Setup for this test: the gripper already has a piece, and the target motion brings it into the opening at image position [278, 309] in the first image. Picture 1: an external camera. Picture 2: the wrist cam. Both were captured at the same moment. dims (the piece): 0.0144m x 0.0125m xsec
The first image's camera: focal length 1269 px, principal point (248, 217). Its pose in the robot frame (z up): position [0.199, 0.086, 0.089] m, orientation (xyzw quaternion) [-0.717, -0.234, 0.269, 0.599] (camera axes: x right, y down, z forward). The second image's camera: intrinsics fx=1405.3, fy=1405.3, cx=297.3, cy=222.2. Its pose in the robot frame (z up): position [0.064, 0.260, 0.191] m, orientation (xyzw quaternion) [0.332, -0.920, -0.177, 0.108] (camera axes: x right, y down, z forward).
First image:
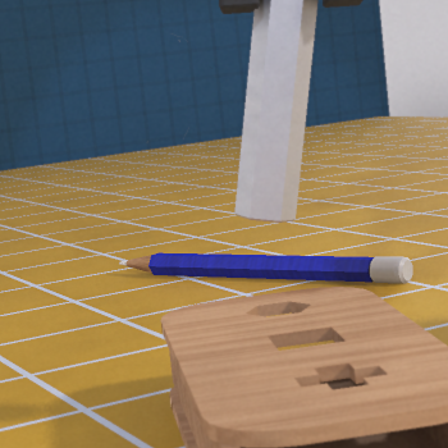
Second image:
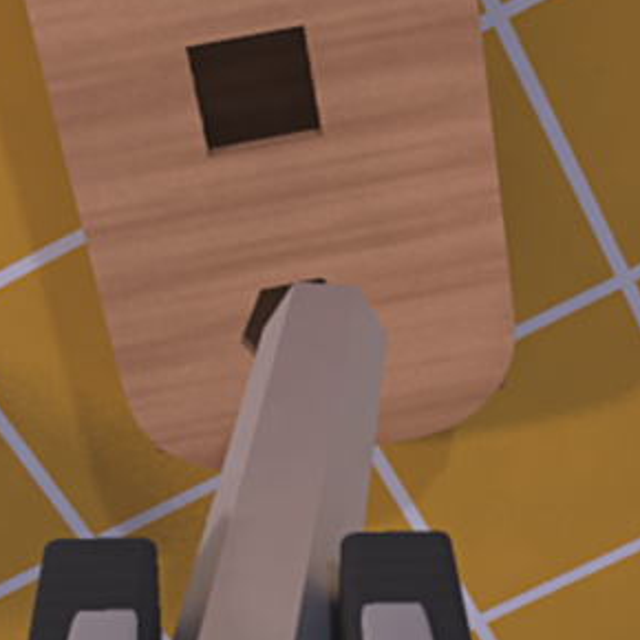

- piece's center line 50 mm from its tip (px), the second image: (265, 618)
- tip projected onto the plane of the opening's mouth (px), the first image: (275, 320)
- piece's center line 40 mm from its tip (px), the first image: (281, 48)
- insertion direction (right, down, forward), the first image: [0.11, 0.98, 0.14]
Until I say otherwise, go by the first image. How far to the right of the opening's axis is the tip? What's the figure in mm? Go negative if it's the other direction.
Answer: -1.0
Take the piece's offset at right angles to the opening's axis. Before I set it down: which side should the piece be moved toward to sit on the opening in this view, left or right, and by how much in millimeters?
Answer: Right, 1.0 millimeters
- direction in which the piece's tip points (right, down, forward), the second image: [0.12, -0.41, 0.90]
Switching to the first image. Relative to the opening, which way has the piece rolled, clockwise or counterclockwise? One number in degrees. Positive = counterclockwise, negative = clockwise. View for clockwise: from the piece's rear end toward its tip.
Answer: -10
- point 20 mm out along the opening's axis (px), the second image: (314, 406)
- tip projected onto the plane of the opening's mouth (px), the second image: (307, 242)
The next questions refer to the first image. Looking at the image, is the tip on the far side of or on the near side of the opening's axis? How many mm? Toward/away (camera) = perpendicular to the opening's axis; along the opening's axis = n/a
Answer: near side, 13.1 mm
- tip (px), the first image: (264, 218)
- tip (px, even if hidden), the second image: (326, 330)
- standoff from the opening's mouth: 24.9 mm
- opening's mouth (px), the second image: (300, 330)
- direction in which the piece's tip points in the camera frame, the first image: [-0.10, 0.99, 0.12]
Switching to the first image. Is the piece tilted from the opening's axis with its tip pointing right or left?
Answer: left
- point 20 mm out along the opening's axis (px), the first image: (270, 230)
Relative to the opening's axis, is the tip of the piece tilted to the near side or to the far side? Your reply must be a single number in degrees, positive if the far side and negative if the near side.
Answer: -1
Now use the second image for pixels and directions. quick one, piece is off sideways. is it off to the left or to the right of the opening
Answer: to the right
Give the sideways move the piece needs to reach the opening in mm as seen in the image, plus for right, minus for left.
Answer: -3.1 mm
